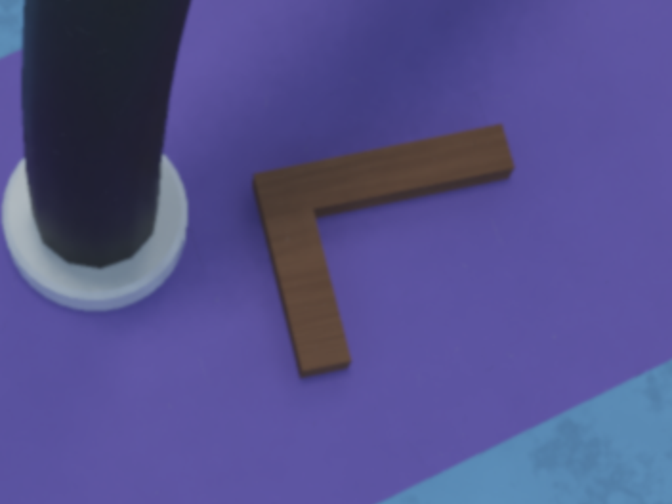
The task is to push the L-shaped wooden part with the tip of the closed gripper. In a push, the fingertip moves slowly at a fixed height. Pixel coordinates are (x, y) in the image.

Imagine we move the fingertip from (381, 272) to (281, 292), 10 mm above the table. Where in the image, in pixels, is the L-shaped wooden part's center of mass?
(353, 220)

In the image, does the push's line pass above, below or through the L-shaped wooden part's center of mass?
Below it

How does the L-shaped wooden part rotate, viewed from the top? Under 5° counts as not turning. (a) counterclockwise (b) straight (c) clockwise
c
